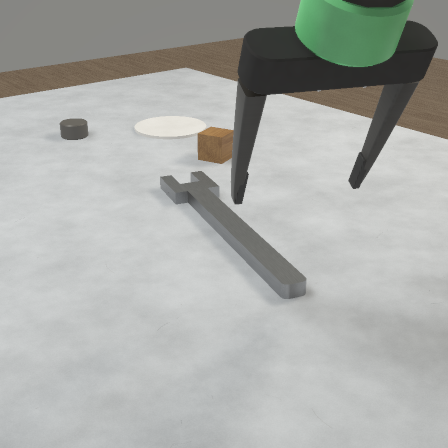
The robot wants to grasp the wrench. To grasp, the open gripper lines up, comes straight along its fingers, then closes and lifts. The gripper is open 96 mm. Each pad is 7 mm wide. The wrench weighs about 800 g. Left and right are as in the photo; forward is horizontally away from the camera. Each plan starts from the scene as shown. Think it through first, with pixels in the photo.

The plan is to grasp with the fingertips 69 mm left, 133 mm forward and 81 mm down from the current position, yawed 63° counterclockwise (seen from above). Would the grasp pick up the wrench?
Open fingertips: (205, 237) and (220, 199)
Their height above the table: 7 mm
Way in: clear.
The fingers overlap it by 9 mm from their tips.
They meet a corner or a slope.
That's too steep for friction to hold.
Answer: No

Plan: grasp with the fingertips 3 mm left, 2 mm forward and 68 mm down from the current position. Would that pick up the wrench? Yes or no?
Open fingertips: (235, 275) and (339, 257)
Their height above the table: 20 mm
Way in: clear.
Between the pads: nothing. They close 5 mm short of it.
Answer: No

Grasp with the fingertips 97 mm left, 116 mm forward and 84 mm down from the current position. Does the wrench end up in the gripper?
Open fingertips: (138, 233) and (230, 220)
Their height above the table: 4 mm
Way in: a finger hits the wrench at (237, 215).
Answer: No.

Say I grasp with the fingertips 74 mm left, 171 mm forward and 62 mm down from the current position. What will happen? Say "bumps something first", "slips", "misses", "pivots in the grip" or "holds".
Open fingertips: (164, 191) and (251, 181)
Their height above the table: 26 mm
Way in: clear.
Between the pads: nothing. They close 12 mm short of it.
Answer: misses

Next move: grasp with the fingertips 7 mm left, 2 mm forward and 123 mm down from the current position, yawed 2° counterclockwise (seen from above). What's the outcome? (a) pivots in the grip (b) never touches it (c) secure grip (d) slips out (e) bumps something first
Open fingertips: (231, 333) and (330, 311)
Their height above the table: -35 mm
Way in: a finger hits the table at (351, 287).
Answer: e
